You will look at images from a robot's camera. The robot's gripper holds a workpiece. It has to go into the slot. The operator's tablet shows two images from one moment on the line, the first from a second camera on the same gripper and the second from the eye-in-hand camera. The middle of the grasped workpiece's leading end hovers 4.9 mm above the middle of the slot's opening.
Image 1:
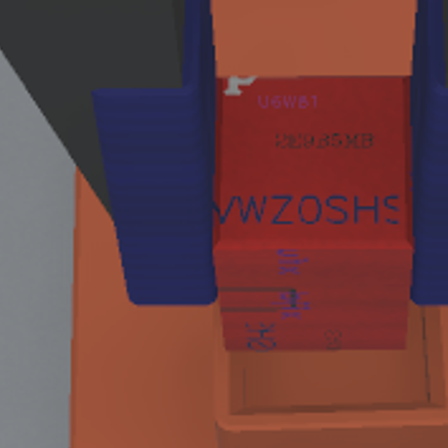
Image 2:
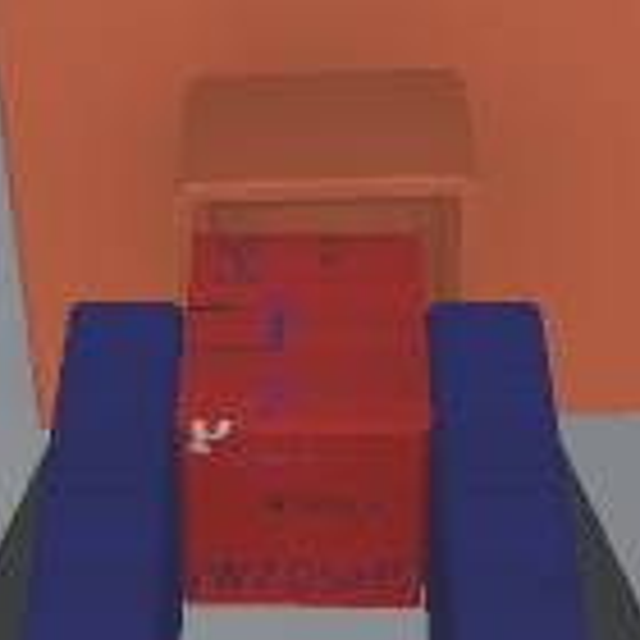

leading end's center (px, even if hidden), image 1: (315, 271)
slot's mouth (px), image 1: (334, 315)
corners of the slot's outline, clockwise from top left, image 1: (241, 238), (419, 232), (430, 395), (244, 401)
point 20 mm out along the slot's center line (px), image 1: (335, 216)
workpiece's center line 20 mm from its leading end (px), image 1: (313, 178)
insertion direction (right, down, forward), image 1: [0.01, 0.48, 0.88]
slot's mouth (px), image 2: (329, 312)
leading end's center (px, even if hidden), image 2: (306, 320)
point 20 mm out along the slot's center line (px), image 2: (331, 460)
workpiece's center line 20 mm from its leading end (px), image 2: (304, 486)
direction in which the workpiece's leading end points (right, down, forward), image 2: [0.02, -0.63, 0.78]
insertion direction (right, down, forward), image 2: [0.01, -0.58, 0.81]
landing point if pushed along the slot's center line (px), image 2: (306, 287)
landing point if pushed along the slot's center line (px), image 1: (315, 294)
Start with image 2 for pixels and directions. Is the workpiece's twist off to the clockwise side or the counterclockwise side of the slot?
clockwise
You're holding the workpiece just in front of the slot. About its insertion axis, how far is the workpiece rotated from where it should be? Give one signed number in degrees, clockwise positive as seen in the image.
+2°
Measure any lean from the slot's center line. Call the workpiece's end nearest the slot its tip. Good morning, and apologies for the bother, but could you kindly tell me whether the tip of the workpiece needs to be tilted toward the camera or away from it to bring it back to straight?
Away
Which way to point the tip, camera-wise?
Away from the camera.
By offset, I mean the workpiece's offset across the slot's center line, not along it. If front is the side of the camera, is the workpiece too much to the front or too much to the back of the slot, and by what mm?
Too much to the front, 2.3 mm.
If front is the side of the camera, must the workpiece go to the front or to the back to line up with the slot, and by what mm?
To the back, 2.3 mm.
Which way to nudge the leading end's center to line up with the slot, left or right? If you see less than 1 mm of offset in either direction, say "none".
right
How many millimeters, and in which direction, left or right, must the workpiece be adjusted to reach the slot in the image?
1.8 mm, right
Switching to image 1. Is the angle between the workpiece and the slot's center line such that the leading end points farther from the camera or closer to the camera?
farther
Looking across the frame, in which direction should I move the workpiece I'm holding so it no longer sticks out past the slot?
To the right.
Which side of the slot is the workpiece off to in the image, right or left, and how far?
Left, 1.9 mm
